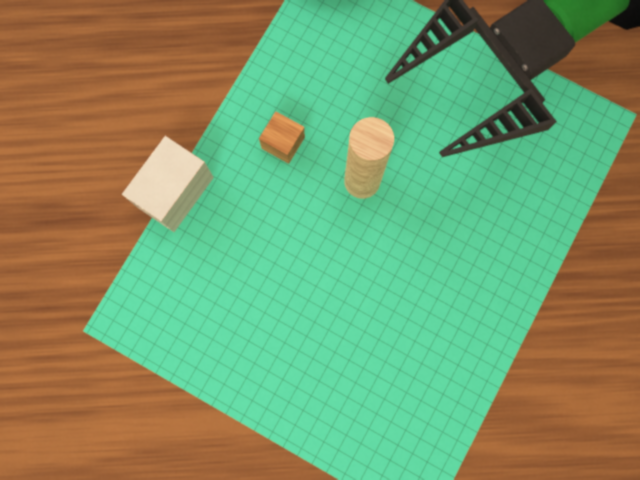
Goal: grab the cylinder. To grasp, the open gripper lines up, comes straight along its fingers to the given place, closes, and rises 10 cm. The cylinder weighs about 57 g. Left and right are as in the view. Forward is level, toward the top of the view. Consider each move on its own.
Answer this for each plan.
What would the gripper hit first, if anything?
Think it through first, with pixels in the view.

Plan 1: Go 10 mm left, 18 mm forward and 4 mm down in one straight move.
Path of the gripper's tip: [413, 117] to [398, 96]
Height above the table: 115 mm to 111 mm
Nothing is in the way.
Answer: Nothing

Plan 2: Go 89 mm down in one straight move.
Path of the gripper's tip: [413, 117] to [400, 152]
Height above the table: 115 mm to 26 mm
Nothing is in the way.
Answer: Nothing

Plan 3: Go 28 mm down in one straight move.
Path of the gripper's tip: [413, 117] to [408, 129]
Height above the table: 115 mm to 86 mm
Nothing is in the way.
Answer: Nothing
